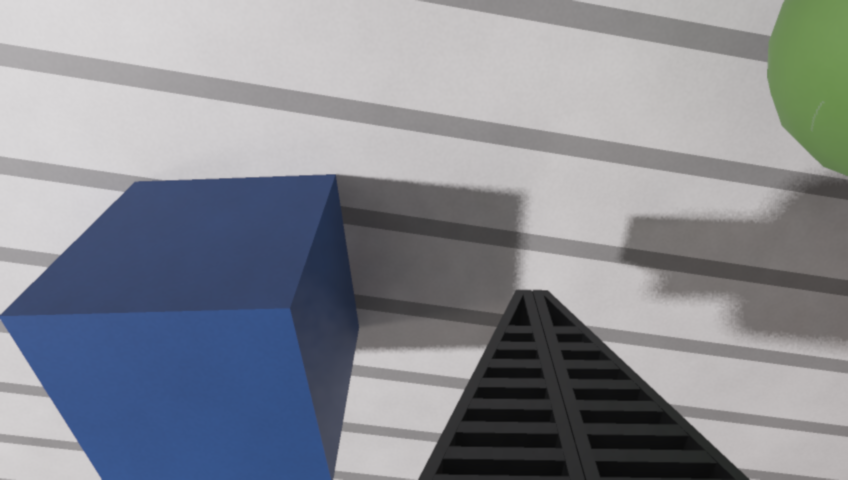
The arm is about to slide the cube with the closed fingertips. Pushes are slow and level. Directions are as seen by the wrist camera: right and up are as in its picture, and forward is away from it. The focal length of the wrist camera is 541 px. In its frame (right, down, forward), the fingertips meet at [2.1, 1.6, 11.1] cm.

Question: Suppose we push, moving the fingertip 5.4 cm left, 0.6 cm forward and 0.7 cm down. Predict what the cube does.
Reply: It slides along with almost no turn.
